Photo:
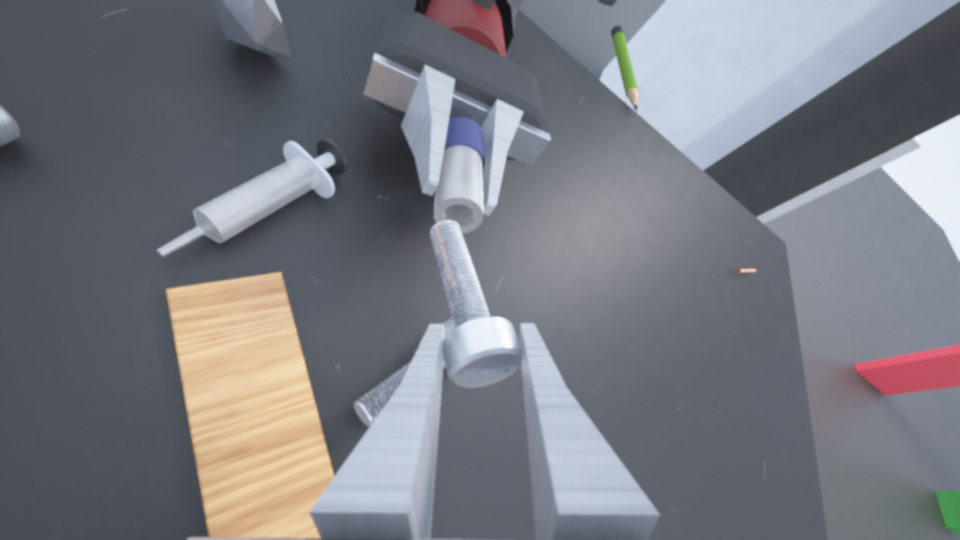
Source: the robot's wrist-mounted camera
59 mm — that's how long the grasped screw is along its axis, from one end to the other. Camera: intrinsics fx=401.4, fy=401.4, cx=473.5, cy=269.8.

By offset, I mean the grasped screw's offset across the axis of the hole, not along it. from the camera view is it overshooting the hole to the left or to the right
to the left
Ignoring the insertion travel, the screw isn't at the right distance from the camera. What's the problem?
It's too close to the camera.
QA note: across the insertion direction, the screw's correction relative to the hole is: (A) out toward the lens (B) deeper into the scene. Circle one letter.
B
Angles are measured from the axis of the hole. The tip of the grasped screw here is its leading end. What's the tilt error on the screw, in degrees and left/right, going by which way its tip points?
14° left
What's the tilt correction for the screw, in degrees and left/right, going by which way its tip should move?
14° right
